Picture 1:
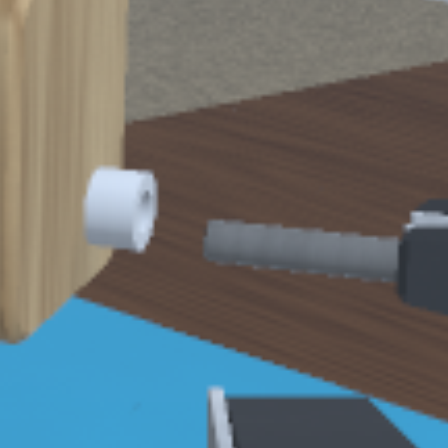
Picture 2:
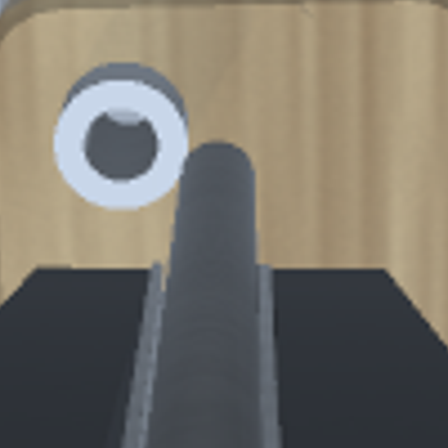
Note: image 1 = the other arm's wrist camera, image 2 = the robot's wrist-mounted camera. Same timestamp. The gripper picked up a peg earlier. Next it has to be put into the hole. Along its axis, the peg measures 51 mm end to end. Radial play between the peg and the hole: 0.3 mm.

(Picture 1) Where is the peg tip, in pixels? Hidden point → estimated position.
(207, 240)
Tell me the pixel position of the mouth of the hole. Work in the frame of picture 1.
(144, 211)
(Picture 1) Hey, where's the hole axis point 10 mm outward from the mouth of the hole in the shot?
(222, 221)
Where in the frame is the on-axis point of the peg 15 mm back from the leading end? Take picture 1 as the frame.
(332, 253)
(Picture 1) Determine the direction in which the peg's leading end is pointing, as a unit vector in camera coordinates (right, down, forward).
[-0.96, -0.09, 0.26]
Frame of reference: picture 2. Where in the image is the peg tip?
(217, 175)
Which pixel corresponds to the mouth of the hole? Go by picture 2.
(120, 145)
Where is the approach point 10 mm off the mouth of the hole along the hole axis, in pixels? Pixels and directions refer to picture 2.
(115, 183)
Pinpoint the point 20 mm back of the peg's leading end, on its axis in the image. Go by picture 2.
(212, 276)
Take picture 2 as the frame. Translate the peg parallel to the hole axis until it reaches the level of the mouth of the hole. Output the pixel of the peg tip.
(214, 138)
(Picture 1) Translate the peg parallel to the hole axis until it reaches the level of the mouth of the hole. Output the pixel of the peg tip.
(127, 230)
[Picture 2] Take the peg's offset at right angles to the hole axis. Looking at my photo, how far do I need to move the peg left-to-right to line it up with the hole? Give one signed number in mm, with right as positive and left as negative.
-6.9 mm
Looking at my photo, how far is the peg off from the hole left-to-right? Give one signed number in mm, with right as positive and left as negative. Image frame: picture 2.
+6.9 mm
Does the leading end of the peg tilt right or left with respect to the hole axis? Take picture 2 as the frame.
right
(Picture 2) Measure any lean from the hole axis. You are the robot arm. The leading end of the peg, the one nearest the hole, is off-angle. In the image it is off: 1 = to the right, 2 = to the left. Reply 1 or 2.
1
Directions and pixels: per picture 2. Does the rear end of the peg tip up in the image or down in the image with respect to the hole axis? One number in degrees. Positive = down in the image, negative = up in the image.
0
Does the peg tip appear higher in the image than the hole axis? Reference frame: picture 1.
no
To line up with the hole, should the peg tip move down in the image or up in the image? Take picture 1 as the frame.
up
